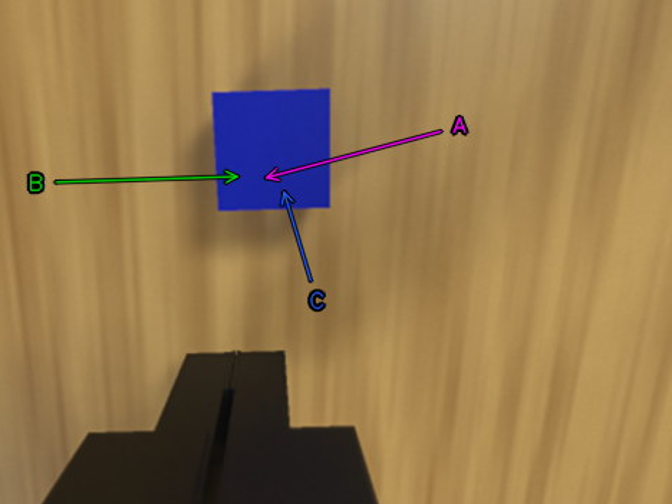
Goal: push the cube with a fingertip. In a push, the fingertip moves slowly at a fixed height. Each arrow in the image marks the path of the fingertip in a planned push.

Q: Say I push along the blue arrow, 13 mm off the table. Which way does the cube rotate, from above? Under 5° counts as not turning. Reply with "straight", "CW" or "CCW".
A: straight
